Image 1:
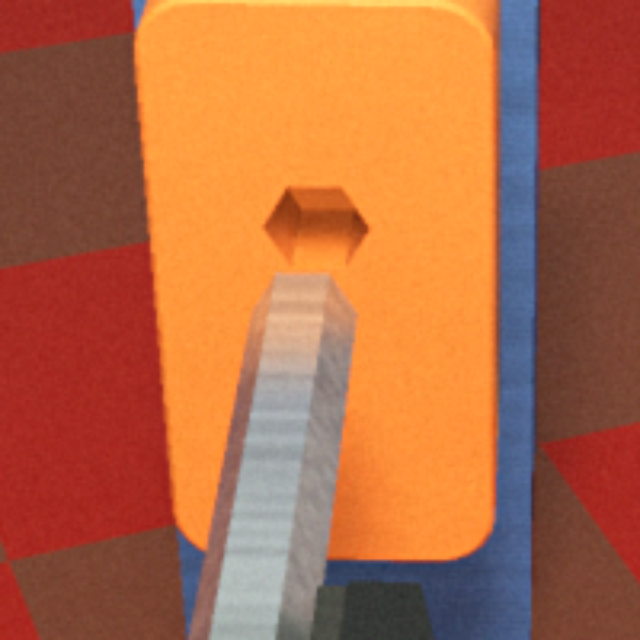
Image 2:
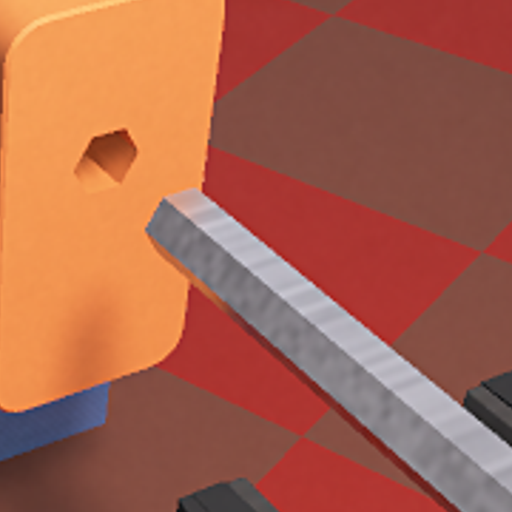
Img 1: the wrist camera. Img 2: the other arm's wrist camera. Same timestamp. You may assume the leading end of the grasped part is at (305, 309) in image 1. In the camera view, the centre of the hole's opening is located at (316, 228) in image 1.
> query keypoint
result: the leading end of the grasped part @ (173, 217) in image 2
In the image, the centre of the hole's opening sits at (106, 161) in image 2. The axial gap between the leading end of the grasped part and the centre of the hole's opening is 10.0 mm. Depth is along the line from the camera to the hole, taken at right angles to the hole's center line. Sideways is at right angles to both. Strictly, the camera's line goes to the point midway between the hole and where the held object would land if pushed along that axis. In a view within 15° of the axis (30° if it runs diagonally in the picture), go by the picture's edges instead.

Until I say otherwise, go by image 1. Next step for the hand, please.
It's lined up and straight, so slide it straight in.

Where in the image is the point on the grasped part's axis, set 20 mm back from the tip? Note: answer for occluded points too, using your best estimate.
(274, 503)

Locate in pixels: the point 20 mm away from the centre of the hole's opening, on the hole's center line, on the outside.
(287, 403)

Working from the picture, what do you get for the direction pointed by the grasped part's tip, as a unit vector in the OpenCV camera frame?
[0.00, -0.56, 0.83]

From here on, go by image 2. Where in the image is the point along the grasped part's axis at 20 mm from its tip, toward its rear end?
(328, 350)

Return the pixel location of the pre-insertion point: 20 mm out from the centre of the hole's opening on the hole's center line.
(244, 282)

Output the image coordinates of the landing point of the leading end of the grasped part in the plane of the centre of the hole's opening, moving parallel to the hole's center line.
(108, 160)

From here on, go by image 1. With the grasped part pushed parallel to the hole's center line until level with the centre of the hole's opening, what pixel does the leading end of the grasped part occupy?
(318, 227)

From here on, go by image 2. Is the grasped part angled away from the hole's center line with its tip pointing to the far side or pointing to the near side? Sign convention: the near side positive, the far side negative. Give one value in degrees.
0

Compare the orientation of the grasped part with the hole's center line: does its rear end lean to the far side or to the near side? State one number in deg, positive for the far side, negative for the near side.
0
